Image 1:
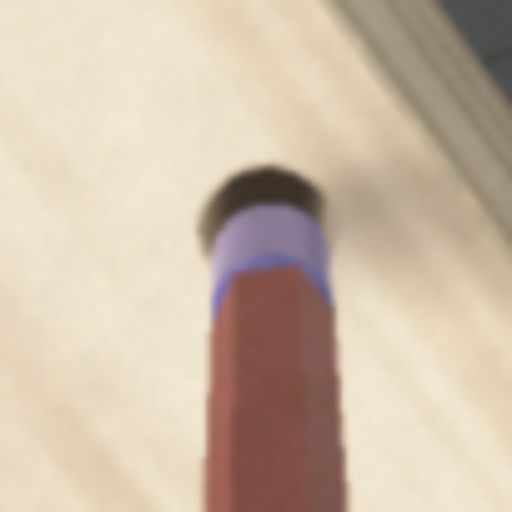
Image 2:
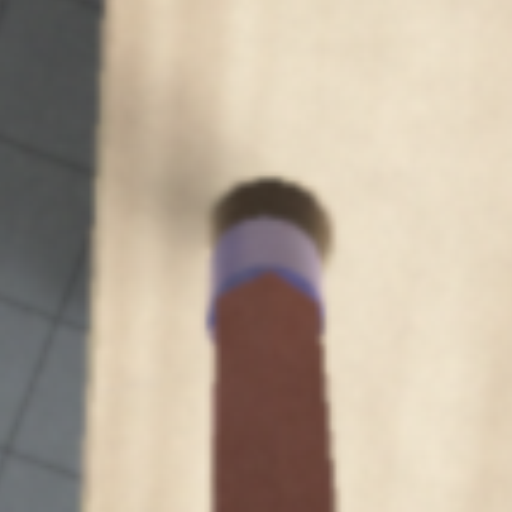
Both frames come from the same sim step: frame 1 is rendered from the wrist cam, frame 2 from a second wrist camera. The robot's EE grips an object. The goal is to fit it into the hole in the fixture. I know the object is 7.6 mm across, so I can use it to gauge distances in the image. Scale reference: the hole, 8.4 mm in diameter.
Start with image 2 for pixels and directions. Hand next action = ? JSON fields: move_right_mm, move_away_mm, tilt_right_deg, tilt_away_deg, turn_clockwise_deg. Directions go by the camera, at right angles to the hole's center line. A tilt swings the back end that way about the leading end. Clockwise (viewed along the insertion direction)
{"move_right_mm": 0.3, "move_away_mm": -0.1, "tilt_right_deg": 0, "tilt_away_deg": 0, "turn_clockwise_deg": 0}
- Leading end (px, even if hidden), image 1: [271, 257]
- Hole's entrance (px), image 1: [267, 230]
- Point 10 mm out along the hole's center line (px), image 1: [269, 283]
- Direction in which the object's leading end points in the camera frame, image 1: [0.02, -0.48, 0.87]
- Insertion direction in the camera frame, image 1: [0.01, -0.48, 0.88]
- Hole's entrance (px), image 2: [268, 238]
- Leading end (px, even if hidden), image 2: [264, 268]
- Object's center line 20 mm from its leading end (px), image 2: [267, 382]
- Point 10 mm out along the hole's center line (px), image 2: [269, 289]
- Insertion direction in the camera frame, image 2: [0.01, -0.48, 0.88]
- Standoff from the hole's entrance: 6 mm
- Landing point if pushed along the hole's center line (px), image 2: [264, 238]
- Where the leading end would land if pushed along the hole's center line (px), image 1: [270, 227]

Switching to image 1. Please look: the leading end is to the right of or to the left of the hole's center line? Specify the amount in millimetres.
0 mm

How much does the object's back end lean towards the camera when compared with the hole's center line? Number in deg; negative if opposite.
0
